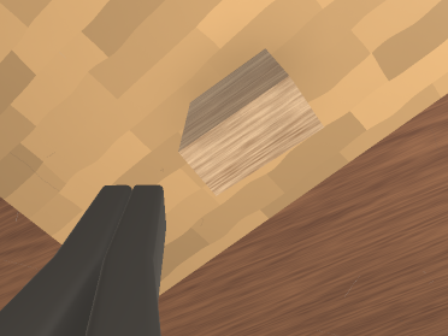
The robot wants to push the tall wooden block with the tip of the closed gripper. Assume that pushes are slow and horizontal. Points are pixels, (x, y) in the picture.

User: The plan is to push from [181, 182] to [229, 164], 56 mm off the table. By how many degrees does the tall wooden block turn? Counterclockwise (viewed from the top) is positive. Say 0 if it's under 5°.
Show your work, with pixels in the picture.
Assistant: In the picture, it goes mostly right.
The center of mass is at [244, 112]. Projected to the push's height, it's at [246, 122].
The push's line passes below the center of mass.
Pushing right, below the center of mass, turns it counterclockwise.
Answer: 20
